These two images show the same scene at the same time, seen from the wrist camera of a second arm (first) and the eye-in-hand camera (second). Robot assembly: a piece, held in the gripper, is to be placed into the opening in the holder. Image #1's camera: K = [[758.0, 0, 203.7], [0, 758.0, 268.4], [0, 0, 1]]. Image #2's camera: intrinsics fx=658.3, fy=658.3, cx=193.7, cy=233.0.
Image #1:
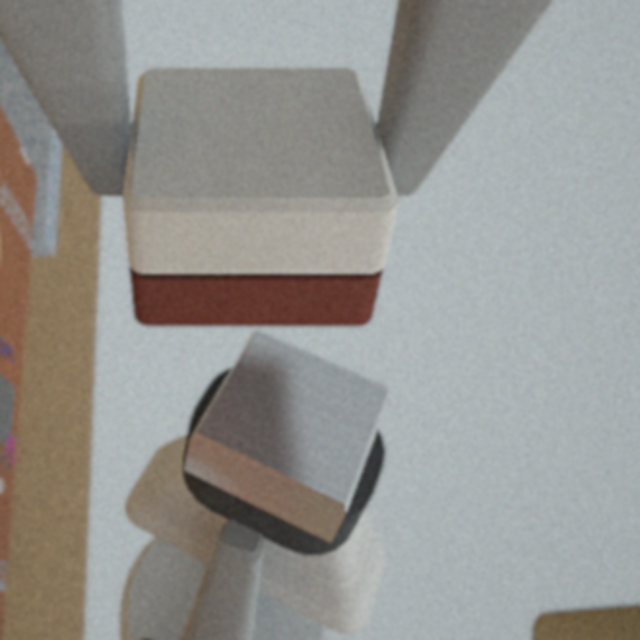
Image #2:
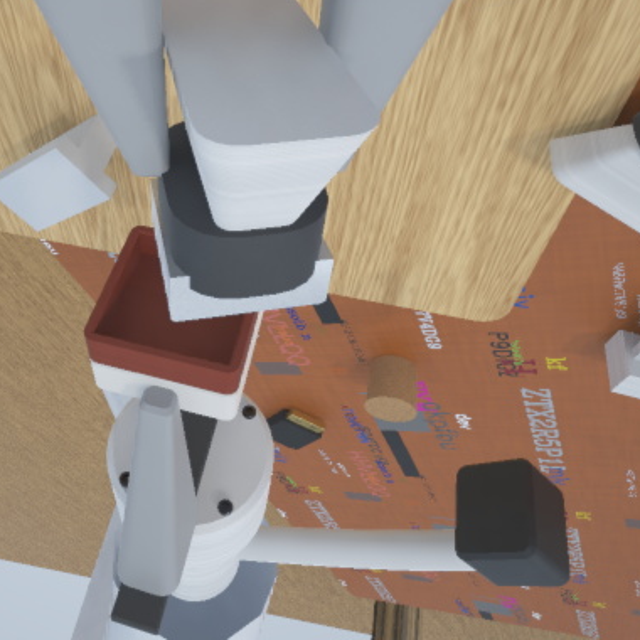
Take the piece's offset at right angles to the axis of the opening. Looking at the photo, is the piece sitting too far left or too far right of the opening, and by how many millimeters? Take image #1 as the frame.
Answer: Too far right, 11.2 mm

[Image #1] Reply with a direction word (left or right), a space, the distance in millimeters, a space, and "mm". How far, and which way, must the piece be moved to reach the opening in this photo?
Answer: left 11.2 mm

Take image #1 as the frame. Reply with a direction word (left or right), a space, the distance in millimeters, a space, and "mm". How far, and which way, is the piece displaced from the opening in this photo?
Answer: right 11.2 mm

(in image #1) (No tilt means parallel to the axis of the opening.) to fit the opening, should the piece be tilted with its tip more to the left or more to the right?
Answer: left

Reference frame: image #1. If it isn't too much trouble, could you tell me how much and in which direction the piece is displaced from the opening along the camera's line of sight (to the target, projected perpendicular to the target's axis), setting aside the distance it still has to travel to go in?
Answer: 13.2 mm toward the camera

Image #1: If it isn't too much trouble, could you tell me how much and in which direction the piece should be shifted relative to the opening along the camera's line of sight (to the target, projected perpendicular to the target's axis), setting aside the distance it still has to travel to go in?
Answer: 13.2 mm away from the camera
